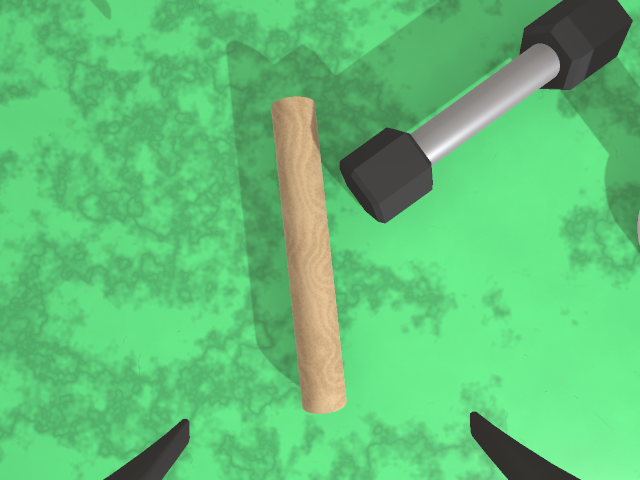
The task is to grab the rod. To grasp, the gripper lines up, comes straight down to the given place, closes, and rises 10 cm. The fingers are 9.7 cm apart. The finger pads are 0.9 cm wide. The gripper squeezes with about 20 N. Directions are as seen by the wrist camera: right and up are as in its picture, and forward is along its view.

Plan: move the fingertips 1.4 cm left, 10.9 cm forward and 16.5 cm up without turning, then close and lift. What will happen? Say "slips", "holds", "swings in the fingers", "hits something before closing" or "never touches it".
never touches it

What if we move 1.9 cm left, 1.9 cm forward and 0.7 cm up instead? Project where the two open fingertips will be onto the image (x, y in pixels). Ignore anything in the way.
(159, 386) and (403, 380)

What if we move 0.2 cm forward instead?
(191, 426) and (467, 419)
